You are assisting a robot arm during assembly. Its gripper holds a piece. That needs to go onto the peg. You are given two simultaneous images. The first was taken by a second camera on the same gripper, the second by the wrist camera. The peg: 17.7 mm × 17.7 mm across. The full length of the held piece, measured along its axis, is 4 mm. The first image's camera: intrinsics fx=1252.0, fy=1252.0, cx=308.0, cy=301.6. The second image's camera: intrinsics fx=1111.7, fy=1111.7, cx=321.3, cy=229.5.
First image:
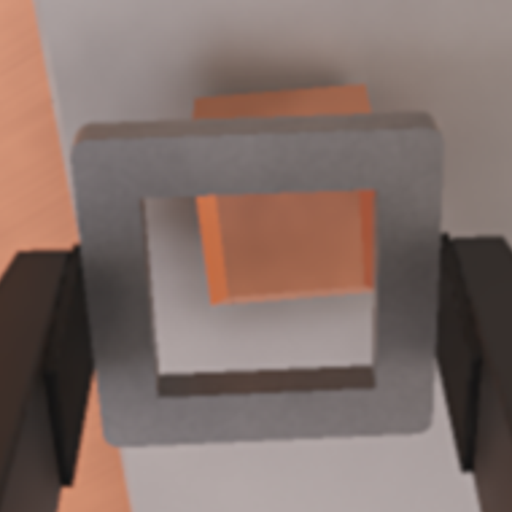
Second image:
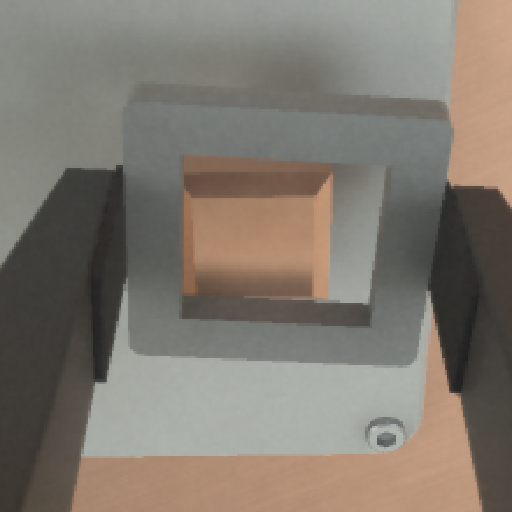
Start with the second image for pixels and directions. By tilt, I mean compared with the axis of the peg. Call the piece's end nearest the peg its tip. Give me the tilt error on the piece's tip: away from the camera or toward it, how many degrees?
Toward the camera, 2°

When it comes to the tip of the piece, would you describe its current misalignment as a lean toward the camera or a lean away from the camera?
Toward

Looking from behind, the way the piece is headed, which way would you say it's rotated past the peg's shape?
Clockwise.

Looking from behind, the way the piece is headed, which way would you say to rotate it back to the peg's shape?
Counterclockwise.

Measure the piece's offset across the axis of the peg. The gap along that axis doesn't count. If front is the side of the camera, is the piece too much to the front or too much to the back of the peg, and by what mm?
Too much to the front, 4.2 mm.

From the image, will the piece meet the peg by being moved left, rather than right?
Yes

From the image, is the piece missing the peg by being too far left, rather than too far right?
No
